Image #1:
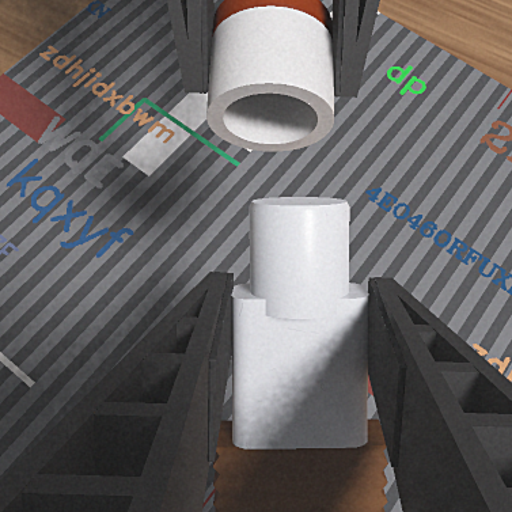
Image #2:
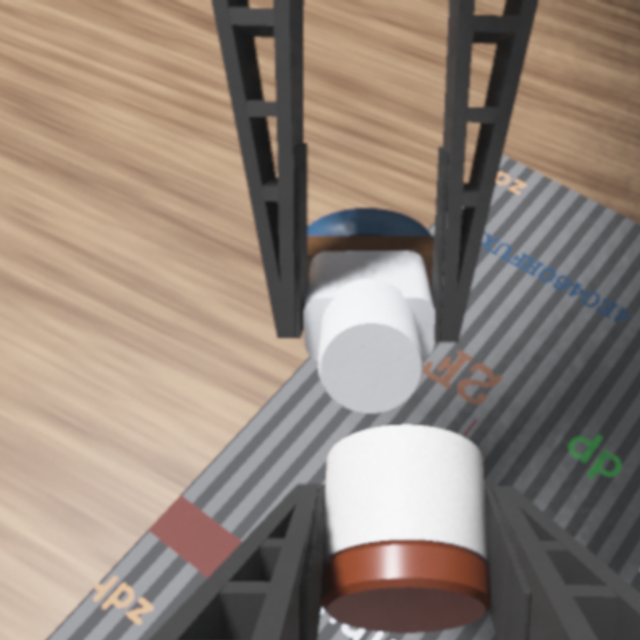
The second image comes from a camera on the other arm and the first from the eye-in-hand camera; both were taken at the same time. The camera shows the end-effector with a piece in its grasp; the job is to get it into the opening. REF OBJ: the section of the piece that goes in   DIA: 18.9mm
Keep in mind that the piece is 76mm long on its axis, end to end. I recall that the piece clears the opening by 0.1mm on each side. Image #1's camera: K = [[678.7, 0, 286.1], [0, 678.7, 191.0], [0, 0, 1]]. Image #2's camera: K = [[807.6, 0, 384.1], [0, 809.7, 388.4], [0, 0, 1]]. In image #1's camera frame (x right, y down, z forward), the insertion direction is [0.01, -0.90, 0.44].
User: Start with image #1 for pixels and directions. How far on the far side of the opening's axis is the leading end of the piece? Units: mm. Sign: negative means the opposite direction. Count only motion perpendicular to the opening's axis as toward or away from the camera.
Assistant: -0.5
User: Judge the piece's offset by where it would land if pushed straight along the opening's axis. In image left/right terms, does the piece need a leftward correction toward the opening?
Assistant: Yes
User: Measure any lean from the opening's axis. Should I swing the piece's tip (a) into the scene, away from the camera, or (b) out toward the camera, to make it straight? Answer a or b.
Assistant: a
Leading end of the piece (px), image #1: (299, 201)
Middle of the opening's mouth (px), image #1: (270, 120)
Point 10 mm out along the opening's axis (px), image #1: (269, 164)
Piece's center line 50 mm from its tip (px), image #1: (299, 456)
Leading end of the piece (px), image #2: (371, 369)
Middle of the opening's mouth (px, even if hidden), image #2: (404, 463)
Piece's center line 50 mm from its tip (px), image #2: (367, 273)
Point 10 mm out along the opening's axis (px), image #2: (404, 411)
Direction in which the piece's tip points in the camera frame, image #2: [0.03, 0.47, -0.88]
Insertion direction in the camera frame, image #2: [0.00, 0.85, -0.53]
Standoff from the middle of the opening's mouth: 18.1 mm
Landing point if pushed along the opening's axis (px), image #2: (369, 461)
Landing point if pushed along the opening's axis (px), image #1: (299, 119)
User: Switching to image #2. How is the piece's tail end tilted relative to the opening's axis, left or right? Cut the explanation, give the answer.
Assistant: Left
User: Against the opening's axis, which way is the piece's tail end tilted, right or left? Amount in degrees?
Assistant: Left, 2°
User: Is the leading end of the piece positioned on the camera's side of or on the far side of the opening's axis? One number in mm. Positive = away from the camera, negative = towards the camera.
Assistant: -0.8
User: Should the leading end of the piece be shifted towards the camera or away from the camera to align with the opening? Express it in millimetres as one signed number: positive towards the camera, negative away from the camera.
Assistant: -0.8
